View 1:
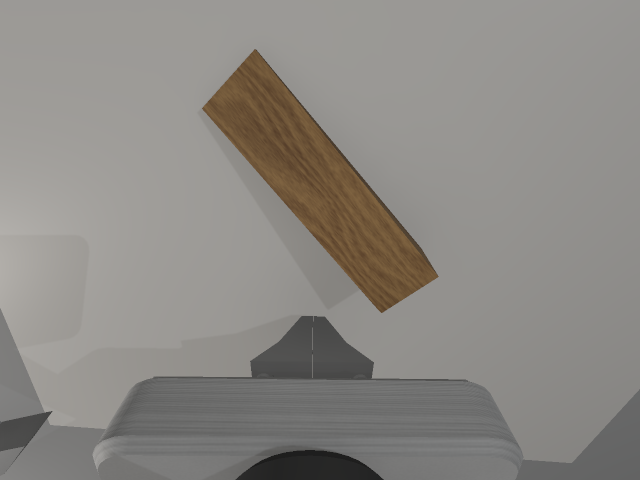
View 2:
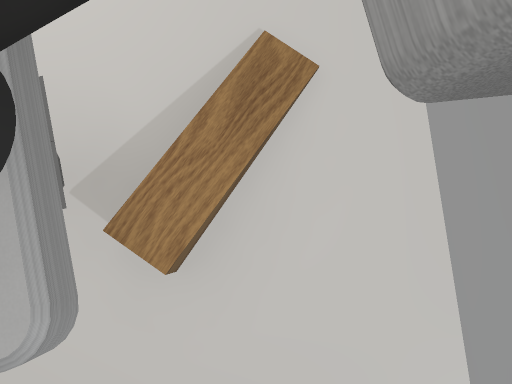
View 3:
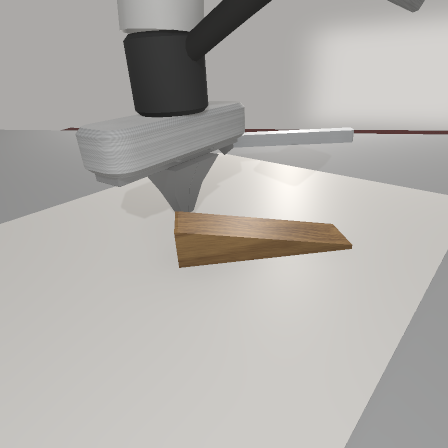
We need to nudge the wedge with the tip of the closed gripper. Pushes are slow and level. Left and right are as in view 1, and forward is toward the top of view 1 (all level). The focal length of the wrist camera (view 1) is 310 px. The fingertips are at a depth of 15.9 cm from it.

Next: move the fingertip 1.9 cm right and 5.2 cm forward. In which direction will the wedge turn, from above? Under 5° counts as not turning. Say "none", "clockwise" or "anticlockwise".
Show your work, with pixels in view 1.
The push goes from (313, 320) to (356, 228).
In view 1, it goes mostly up.
The center of mass is at (346, 215).
The push's line passes right of the center of mass.
Pushing up, right of the center of mass, turns it counterclockwise.
Answer: anticlockwise
